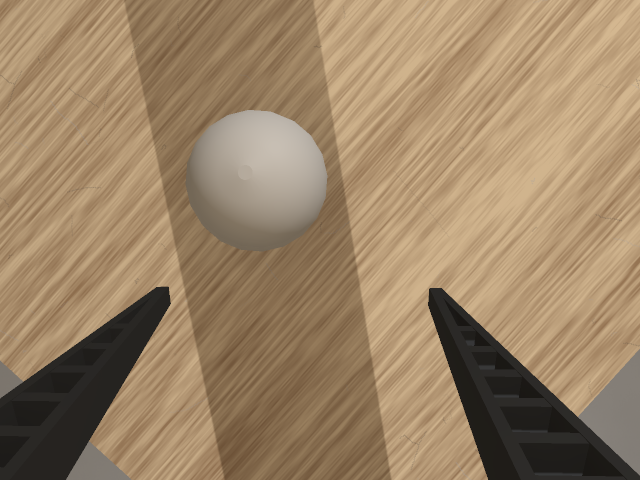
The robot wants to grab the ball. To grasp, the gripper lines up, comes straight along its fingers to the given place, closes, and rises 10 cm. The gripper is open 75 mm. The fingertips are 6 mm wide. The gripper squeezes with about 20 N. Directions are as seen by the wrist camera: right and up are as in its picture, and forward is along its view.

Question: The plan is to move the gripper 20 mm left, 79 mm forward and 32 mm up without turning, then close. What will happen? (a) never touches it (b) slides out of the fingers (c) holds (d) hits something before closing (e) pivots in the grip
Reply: c

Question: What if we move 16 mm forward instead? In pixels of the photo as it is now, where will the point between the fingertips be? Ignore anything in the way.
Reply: (300, 290)

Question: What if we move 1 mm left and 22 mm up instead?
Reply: (295, 220)
